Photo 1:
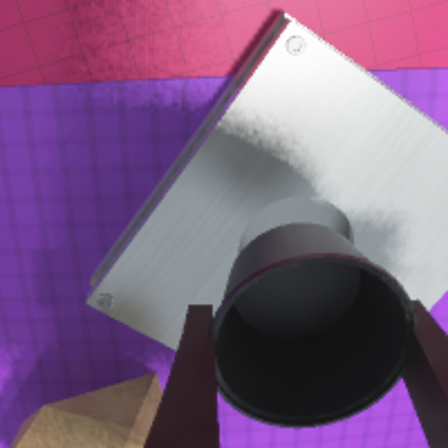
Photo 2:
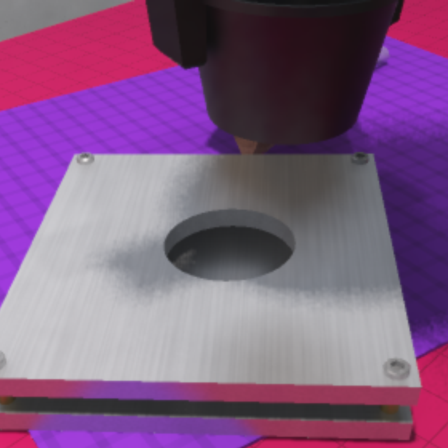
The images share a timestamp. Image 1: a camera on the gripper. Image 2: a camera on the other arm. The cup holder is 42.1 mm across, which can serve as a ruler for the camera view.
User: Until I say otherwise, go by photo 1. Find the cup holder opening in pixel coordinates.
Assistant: (297, 248)
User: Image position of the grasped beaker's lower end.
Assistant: (296, 283)
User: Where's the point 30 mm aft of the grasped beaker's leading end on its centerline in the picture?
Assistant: (312, 344)
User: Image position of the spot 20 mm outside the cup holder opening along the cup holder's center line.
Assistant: (306, 278)
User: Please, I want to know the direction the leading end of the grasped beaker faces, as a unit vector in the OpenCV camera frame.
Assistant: [0.01, -0.29, 0.96]
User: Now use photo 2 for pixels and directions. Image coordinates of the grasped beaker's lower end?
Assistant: (282, 109)
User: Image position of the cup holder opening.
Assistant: (229, 242)
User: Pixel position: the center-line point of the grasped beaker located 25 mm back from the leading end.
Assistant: (289, 5)
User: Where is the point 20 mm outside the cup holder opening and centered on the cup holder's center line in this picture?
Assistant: (227, 184)
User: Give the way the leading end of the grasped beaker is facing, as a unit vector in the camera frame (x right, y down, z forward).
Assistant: [0.00, 0.70, 0.71]
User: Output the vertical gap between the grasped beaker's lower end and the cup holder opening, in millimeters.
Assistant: 45.5 mm
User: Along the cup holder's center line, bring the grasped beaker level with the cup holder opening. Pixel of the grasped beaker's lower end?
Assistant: (278, 256)
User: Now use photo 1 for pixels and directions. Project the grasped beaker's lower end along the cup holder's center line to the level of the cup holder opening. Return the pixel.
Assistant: (275, 211)
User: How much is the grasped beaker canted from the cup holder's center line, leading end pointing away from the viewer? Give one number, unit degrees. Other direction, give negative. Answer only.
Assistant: 2
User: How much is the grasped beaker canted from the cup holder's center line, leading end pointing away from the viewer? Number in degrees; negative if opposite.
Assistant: 2
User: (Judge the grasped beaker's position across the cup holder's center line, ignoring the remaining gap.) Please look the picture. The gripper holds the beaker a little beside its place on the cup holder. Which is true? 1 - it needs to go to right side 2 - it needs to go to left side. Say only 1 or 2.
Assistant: 1
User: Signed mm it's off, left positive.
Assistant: 3.5 mm
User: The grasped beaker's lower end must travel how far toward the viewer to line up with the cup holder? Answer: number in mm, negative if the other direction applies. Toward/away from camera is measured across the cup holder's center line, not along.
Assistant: -17.0
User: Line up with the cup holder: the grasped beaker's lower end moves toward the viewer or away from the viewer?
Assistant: Away
